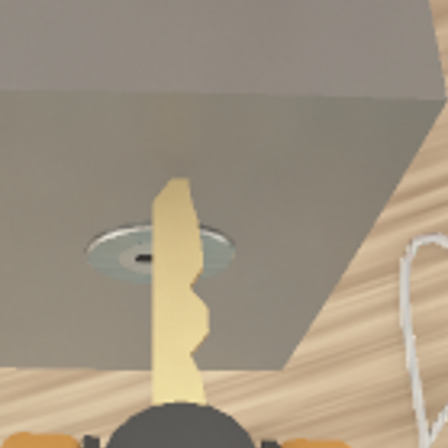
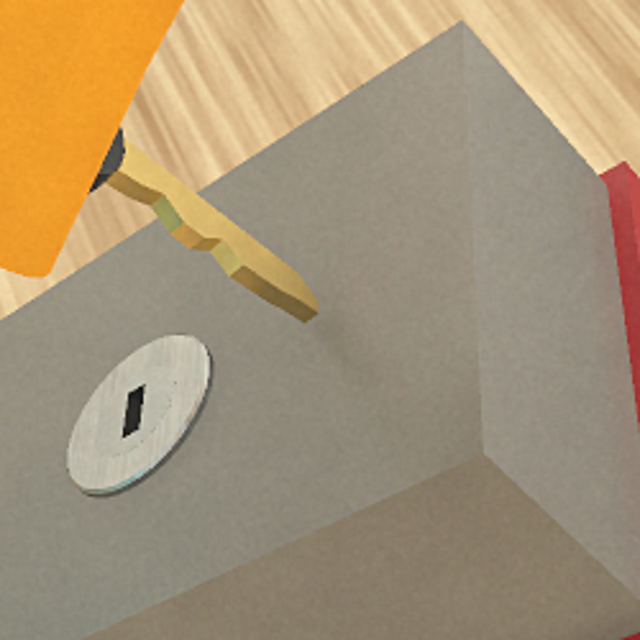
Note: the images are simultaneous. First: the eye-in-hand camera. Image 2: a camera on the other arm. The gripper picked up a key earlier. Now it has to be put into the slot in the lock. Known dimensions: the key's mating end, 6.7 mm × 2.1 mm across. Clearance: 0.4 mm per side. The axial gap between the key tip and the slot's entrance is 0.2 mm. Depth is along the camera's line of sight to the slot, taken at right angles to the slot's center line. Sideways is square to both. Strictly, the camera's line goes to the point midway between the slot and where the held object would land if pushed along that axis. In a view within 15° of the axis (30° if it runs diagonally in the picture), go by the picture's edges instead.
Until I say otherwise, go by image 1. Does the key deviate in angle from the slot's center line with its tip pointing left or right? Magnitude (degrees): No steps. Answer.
Right, 1°
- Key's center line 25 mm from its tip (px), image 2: (138, 179)
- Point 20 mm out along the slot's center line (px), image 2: (12, 311)
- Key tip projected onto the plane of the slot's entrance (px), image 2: (312, 313)
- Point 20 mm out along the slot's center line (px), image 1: (162, 388)

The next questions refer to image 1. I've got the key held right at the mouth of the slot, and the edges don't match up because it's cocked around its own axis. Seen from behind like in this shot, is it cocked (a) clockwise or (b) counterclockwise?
b

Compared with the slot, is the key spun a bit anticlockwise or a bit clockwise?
anticlockwise

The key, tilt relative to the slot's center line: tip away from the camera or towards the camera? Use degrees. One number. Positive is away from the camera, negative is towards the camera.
-6
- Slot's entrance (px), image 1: (160, 258)

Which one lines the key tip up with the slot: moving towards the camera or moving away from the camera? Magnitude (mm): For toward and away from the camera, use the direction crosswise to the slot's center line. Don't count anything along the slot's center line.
Away, 26.1 mm

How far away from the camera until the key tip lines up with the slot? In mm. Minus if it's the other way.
26.1
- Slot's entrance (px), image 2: (134, 411)
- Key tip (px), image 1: (179, 181)
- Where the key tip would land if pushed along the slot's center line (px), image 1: (179, 179)
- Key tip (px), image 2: (311, 312)

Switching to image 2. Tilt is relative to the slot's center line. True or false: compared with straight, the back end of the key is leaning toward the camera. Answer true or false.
false

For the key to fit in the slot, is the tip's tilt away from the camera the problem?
No
